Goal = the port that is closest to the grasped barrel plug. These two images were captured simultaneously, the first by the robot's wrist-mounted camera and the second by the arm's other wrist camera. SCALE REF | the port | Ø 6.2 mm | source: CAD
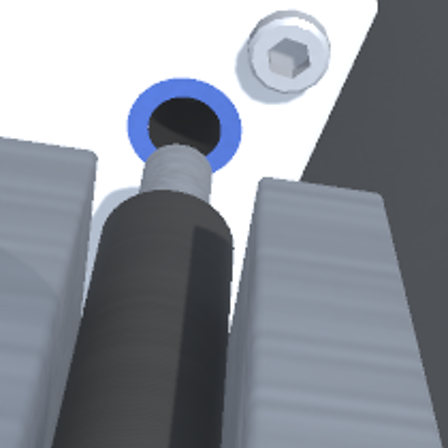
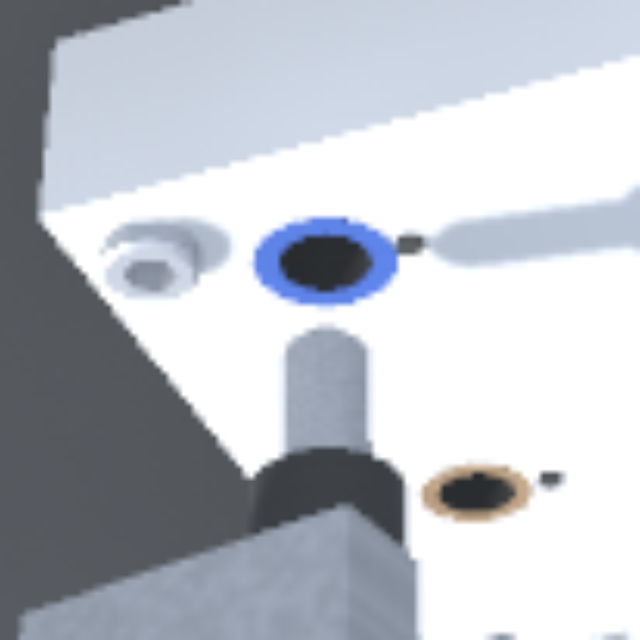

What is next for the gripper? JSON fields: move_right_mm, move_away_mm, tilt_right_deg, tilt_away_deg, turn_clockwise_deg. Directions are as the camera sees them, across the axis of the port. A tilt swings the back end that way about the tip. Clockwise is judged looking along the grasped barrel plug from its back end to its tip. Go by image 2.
{"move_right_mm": 0.0, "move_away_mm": 0.0, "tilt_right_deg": 0, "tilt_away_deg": 0, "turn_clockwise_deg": 0}
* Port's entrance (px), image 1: (184, 129)
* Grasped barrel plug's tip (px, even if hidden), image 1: (178, 169)
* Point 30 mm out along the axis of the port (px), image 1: (150, 356)
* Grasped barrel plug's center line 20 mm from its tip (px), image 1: (155, 323)
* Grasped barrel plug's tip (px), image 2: (326, 343)
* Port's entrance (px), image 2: (325, 262)
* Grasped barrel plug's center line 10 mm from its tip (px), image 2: (327, 475)
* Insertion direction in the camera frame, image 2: [0.00, -0.80, 0.59]
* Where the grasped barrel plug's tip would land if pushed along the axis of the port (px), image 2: (325, 262)
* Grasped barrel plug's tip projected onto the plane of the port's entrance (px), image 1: (184, 129)

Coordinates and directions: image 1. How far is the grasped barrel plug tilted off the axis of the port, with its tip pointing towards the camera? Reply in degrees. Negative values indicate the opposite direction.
0

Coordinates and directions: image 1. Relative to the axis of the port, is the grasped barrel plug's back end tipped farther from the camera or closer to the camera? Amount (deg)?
0°

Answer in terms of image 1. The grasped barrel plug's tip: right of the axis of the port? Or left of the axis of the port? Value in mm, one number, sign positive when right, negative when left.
0.0
